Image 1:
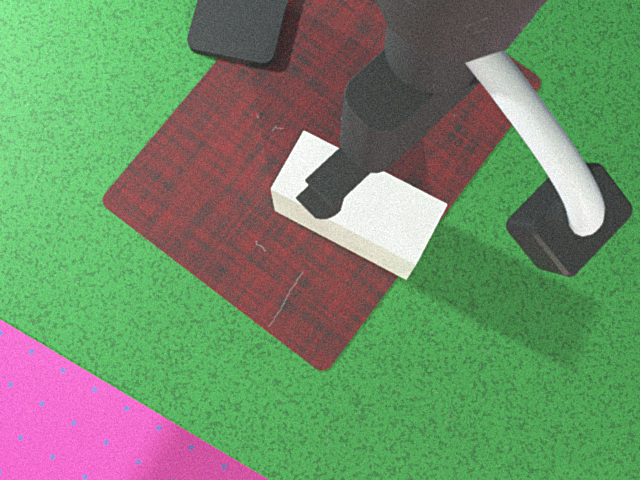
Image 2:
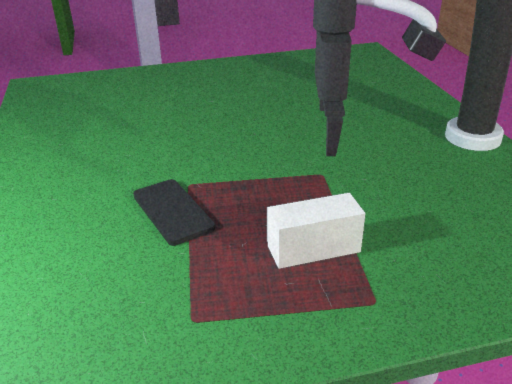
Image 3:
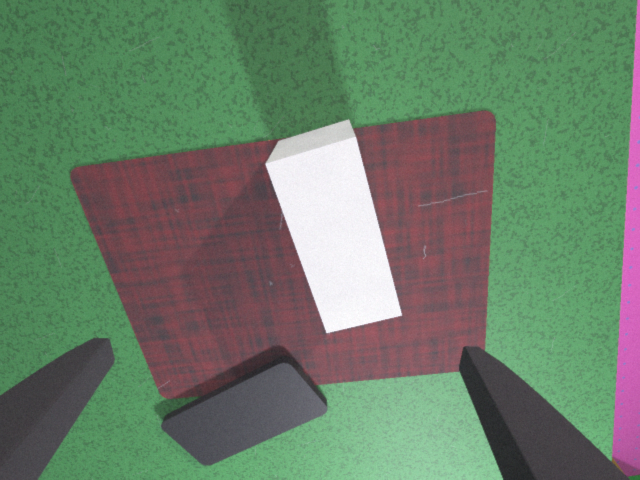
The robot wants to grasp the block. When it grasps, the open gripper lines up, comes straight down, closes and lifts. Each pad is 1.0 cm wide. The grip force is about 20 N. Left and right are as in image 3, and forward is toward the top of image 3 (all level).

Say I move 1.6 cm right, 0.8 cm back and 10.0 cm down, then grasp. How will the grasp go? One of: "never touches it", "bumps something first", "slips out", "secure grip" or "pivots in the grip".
secure grip

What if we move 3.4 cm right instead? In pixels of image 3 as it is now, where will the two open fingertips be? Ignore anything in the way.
(223, 349) and (573, 357)
